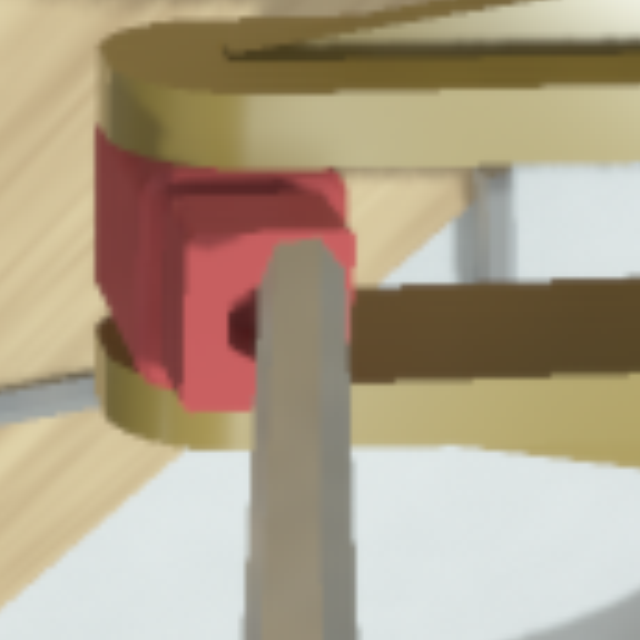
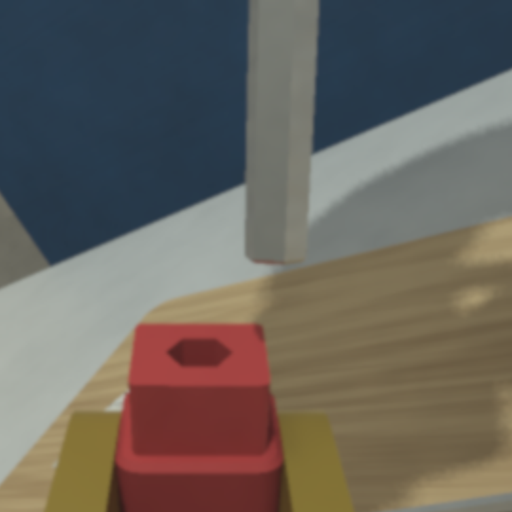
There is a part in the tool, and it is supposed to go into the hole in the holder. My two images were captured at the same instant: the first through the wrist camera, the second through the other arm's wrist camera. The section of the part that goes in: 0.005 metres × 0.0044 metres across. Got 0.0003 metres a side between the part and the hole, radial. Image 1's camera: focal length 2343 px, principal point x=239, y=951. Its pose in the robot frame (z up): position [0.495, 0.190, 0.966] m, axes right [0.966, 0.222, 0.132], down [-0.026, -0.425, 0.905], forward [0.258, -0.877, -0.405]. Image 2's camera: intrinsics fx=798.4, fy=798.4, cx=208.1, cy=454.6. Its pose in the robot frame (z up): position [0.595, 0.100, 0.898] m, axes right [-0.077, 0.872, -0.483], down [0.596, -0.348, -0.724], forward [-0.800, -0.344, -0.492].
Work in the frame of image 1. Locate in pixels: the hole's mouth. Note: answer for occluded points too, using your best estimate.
x=268, y=322

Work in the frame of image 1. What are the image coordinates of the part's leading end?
x=302, y=275

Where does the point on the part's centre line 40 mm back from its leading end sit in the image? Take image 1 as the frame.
x=300, y=592

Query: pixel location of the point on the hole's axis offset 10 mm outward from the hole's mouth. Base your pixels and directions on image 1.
x=307, y=385

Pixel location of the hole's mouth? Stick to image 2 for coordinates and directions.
x=199, y=352

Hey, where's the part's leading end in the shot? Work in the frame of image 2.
x=274, y=260

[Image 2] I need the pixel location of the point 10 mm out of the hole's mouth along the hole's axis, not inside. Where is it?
x=199, y=239

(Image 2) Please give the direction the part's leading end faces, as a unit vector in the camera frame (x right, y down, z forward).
[0.00, 0.93, 0.38]

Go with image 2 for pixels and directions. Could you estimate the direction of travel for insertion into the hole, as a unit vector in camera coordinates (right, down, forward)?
[-0.01, 0.80, 0.60]

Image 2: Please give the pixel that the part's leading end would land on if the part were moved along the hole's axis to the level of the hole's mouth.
x=269, y=351

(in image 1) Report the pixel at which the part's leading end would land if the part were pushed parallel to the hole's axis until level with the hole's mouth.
x=270, y=227

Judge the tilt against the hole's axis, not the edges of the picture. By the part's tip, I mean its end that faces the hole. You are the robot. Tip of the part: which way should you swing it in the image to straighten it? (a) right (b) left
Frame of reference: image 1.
b

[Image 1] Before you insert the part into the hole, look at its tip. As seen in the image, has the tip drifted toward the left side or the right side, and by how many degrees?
The right side, 14.3 degrees

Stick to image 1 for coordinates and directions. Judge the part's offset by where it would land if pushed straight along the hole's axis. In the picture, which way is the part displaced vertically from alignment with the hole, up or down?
Up

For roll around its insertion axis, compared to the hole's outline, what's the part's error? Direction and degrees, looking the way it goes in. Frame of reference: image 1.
Clockwise 18.1°
